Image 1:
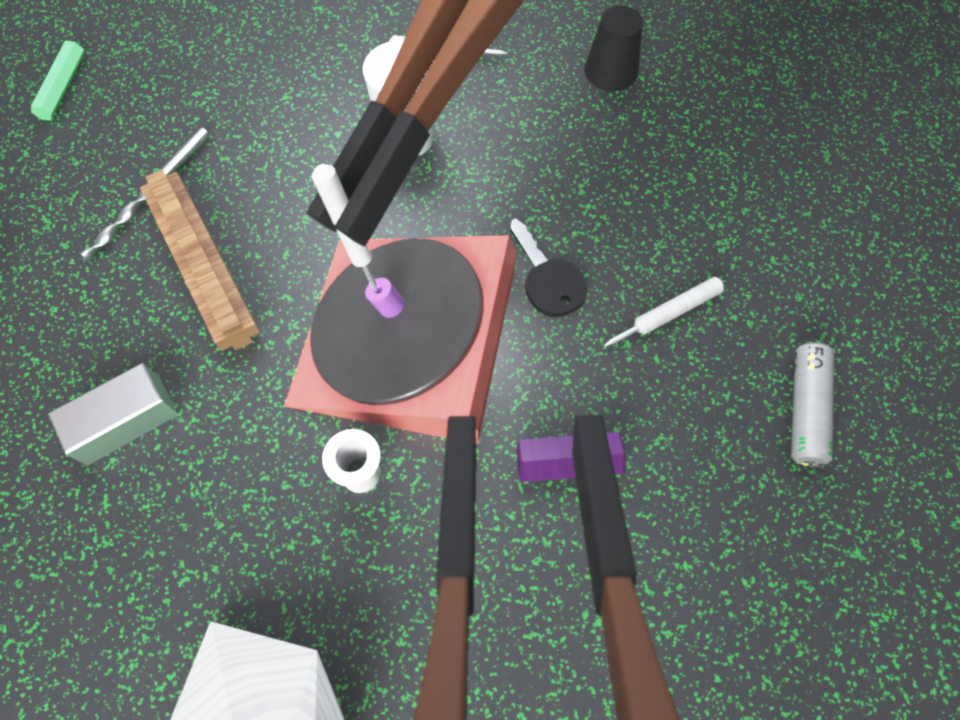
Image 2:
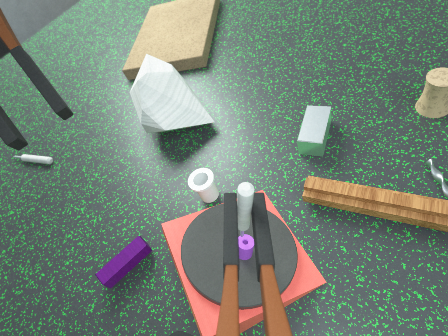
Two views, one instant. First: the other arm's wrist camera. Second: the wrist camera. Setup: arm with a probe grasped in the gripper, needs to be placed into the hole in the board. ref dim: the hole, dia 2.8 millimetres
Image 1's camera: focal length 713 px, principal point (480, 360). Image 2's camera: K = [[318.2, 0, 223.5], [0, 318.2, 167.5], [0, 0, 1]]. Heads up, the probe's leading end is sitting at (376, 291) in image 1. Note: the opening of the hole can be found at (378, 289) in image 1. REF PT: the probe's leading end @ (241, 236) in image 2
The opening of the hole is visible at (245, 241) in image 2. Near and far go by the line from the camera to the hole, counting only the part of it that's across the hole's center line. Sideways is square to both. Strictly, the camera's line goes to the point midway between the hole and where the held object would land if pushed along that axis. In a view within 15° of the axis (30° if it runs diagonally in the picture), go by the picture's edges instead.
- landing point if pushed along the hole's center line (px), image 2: (241, 239)
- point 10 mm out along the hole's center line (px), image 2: (247, 231)
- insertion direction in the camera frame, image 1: [0.32, 0.44, 0.84]
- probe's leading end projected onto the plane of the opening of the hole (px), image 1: (380, 295)
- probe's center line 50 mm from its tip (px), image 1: (327, 181)
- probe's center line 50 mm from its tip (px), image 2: (245, 193)
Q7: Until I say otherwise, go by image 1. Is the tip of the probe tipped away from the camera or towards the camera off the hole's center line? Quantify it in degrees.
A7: towards, 0.8°
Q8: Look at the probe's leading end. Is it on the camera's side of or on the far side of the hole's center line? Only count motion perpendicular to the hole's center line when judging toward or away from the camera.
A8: camera's side
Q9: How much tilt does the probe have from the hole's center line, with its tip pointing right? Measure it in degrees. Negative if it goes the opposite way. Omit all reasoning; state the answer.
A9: -11.2
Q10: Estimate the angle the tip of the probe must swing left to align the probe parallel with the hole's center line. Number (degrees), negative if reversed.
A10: -11.2
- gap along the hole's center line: 2.7 mm
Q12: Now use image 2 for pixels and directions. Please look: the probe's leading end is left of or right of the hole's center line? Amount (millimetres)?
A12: left, 2.5 mm
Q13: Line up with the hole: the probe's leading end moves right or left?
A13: right
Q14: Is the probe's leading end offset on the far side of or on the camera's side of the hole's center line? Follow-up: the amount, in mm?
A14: far side, 1.1 mm
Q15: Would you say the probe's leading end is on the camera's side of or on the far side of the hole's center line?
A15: far side
